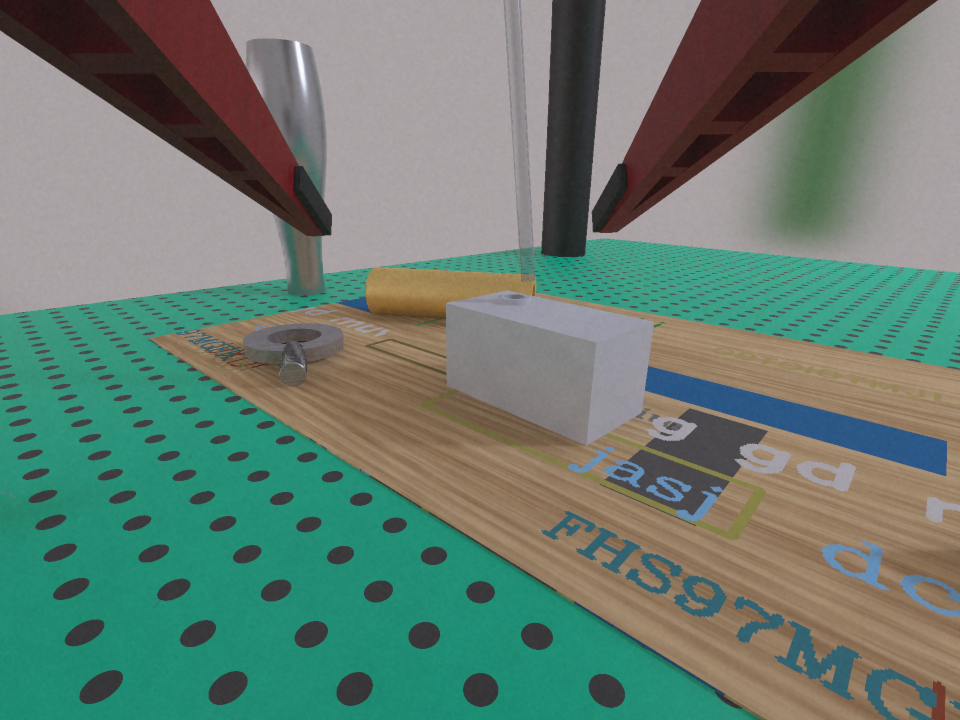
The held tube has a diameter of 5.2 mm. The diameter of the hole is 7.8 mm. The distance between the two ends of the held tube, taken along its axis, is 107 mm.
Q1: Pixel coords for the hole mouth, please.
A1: (514, 296)

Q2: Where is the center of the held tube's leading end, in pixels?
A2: (528, 280)

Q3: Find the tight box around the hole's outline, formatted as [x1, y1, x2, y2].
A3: [503, 294, 525, 298]

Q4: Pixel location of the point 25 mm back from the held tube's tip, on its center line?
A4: (524, 208)

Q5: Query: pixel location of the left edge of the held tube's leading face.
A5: (521, 280)

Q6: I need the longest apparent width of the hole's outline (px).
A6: 21

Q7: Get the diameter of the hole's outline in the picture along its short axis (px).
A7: 5

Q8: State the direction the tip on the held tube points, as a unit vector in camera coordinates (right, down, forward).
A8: [0.09, 0.93, 0.36]

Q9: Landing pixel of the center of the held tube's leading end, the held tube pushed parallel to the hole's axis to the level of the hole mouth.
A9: (527, 296)

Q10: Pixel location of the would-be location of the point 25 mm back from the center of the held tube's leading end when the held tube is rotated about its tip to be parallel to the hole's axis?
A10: (531, 208)

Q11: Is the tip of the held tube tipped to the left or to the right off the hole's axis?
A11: right

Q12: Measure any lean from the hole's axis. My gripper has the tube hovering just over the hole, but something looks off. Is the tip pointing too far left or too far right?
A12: Too far right.

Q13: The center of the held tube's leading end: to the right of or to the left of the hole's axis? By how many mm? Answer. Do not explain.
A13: 5 mm right

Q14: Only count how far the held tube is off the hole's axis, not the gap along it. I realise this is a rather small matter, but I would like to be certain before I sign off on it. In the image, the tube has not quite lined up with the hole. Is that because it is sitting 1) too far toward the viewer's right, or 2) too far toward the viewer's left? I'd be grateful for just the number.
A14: 1

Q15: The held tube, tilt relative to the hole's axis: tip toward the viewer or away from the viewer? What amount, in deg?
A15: 1° away
